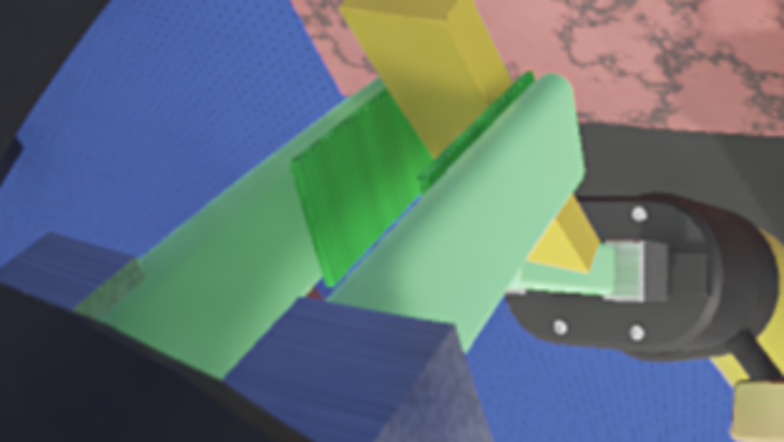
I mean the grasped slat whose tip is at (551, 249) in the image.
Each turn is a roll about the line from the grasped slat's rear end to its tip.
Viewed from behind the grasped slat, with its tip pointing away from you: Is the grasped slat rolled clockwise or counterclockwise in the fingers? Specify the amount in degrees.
Clockwise, 6.7 degrees
